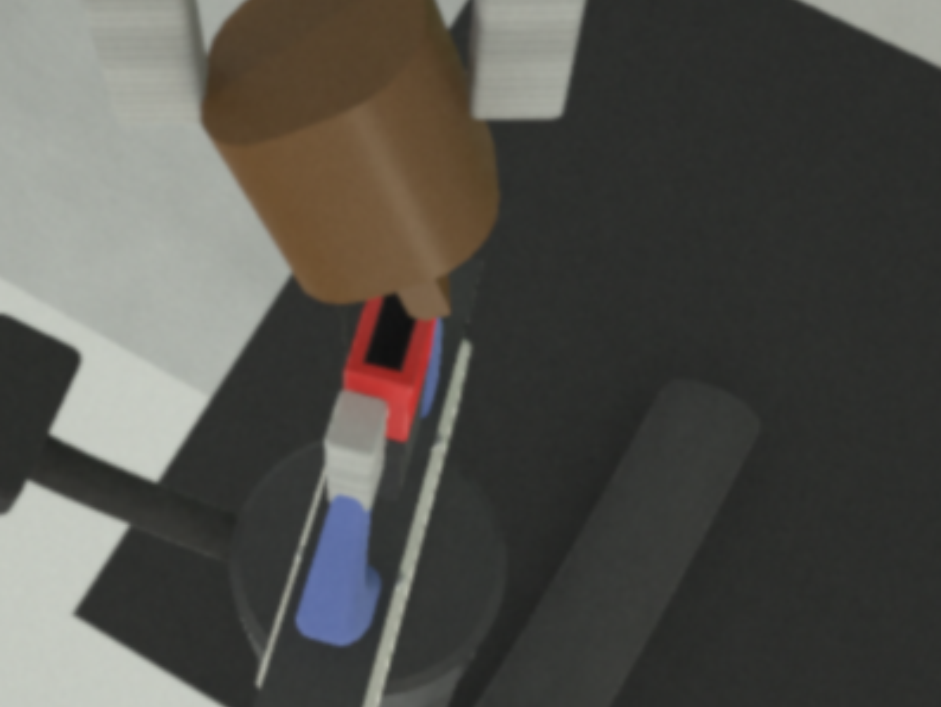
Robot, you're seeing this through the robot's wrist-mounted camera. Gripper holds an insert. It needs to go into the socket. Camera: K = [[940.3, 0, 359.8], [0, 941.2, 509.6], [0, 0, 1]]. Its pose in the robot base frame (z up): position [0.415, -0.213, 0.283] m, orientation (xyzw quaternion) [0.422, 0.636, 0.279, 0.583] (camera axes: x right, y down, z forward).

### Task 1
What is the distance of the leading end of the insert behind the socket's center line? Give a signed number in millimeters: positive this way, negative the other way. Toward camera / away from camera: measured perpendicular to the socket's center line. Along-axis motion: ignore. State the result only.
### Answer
-0.9

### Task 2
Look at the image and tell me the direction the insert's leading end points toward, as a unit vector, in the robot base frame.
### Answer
[0.89, 0.45, 0.06]

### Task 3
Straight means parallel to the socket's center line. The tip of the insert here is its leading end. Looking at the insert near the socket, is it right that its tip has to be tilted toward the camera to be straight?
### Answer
No

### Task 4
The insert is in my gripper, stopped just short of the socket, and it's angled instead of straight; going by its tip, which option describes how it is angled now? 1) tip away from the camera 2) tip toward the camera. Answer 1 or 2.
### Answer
2

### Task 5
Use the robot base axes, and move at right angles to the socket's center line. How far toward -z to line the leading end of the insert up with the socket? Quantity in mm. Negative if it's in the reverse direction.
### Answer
-1.5

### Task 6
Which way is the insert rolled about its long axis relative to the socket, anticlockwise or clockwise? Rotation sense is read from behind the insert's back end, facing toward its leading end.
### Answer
Anticlockwise

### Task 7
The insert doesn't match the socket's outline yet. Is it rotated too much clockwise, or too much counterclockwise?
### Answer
It's rotated too much counterclockwise.

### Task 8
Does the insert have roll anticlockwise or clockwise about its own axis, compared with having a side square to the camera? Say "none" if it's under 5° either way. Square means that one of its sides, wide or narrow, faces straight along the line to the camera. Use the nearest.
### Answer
Clockwise

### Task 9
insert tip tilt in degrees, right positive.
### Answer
24.5

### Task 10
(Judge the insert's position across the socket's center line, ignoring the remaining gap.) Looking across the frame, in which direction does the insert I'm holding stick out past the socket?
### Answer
To the right.

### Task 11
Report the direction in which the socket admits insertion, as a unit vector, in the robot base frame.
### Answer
[0.99, 0.04, 0.16]
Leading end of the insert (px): (437, 293)
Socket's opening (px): (393, 329)
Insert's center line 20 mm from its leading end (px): (383, 188)
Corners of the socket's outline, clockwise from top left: (387, 289), (421, 298), (400, 370), (364, 361)
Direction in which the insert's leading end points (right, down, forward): [0.39, 0.46, 0.80]

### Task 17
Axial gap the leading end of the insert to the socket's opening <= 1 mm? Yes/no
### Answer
No
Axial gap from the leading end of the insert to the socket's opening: 11.8 mm
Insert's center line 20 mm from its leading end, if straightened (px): (451, 197)
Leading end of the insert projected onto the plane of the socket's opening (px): (430, 338)
